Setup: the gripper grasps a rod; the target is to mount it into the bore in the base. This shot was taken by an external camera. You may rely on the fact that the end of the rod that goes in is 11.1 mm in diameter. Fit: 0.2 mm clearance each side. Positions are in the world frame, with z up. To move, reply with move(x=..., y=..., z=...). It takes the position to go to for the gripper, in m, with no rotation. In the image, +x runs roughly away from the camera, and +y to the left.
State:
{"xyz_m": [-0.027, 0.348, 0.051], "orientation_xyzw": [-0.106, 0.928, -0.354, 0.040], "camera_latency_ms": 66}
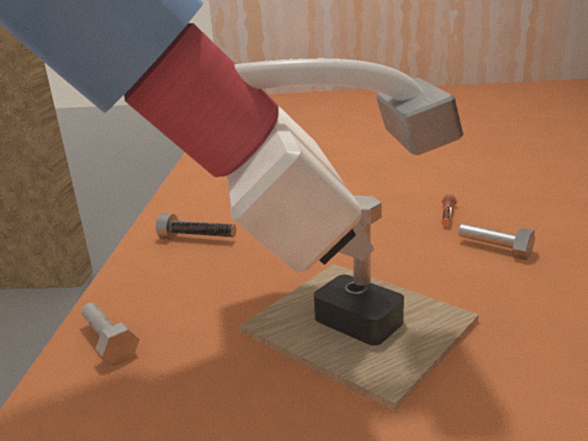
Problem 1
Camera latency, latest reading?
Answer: 66 ms
